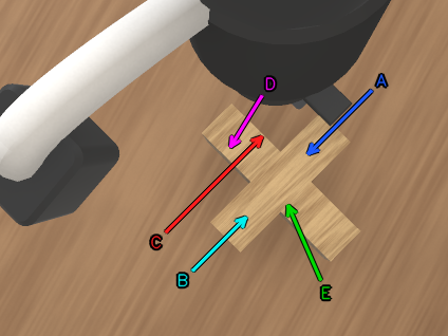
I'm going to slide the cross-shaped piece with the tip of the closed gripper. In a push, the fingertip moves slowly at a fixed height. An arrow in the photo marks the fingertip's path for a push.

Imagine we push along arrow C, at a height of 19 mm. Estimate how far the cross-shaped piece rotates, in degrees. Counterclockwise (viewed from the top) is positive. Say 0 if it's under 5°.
-29
